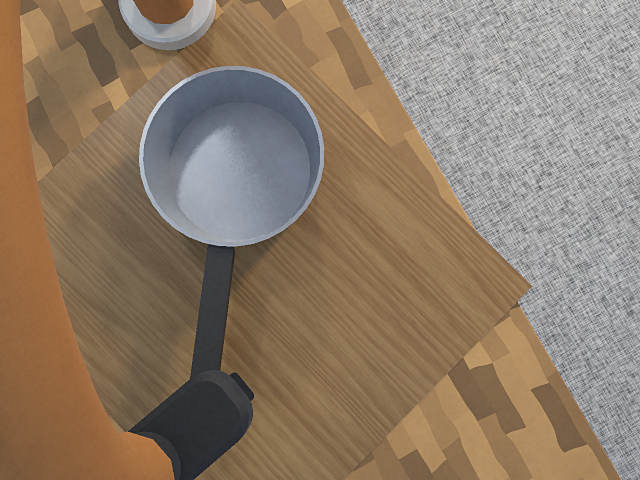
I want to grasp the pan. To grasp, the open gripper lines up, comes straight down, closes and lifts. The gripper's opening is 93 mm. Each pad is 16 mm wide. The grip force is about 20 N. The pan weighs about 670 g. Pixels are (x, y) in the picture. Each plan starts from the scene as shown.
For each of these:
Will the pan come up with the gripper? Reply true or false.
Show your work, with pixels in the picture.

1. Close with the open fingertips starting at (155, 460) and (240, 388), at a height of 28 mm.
Way in: clear.
The fingers overlap it by 28 mm from their tips.
They only catch its edge, so the first finger pushes it aside.
Answer: false

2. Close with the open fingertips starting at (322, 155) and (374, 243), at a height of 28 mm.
Way in: a finger hits the pan at (319, 146).
Answer: false
